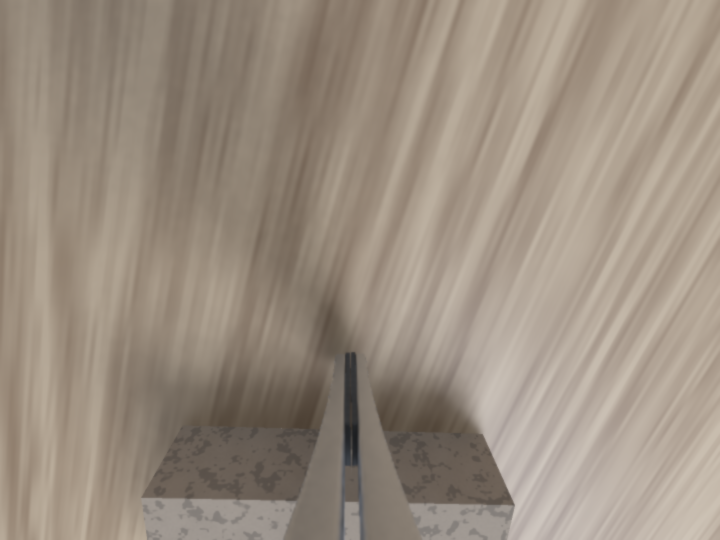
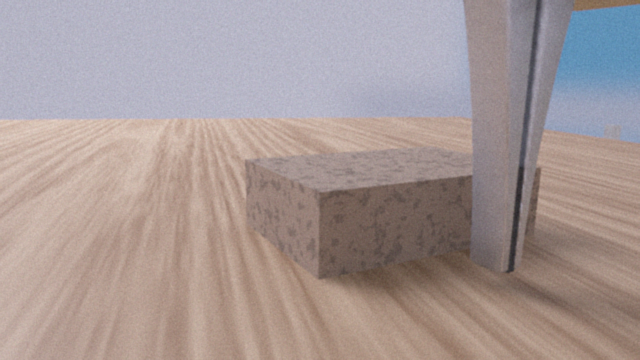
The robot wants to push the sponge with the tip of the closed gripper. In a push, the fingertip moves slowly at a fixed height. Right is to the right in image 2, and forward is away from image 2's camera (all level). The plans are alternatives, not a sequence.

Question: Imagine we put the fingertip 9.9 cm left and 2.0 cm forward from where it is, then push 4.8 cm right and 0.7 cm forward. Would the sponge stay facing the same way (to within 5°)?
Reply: No

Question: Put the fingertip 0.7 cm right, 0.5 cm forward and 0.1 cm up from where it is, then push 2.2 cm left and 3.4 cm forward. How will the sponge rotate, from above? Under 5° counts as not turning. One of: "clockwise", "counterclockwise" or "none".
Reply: none

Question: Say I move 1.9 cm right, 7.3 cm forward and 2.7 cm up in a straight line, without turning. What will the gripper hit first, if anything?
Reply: The sponge
